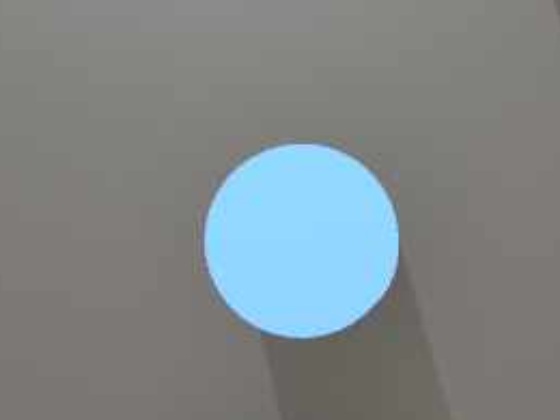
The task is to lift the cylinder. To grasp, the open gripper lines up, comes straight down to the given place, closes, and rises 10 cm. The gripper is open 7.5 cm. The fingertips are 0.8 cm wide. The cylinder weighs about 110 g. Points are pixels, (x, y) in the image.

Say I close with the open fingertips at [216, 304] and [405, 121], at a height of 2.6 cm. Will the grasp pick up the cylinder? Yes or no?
Yes
